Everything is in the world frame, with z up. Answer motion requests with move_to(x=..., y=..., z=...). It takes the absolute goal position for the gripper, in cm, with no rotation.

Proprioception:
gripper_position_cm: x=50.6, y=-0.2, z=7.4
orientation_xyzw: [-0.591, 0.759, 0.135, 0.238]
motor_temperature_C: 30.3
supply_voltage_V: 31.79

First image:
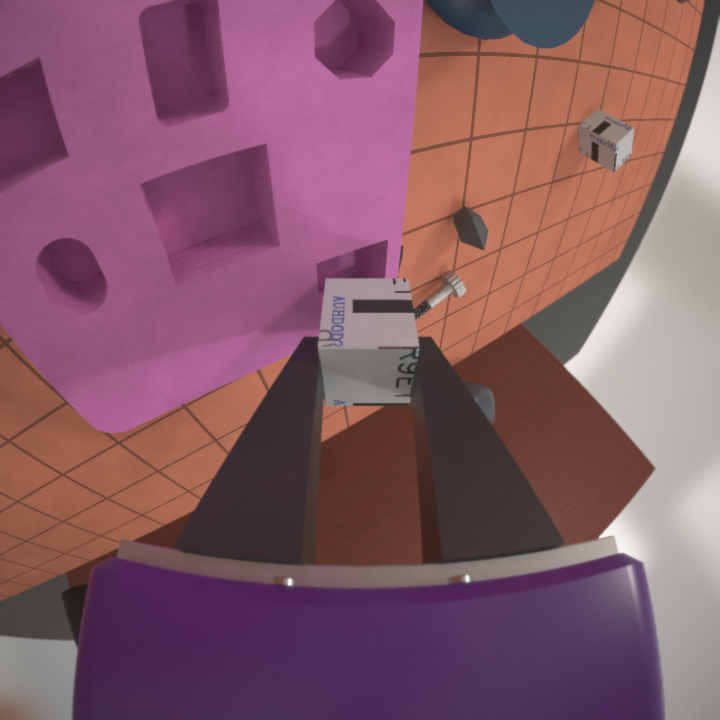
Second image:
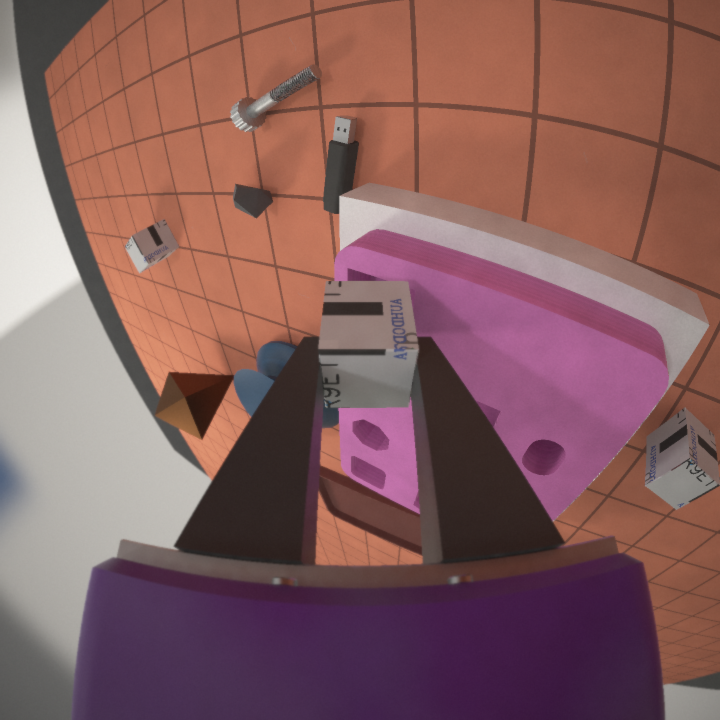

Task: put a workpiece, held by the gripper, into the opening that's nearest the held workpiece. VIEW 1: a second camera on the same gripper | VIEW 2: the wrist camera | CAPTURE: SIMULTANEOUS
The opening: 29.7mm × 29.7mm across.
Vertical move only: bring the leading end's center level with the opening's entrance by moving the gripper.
move_to(x=50.6, y=-0.2, z=6.4)
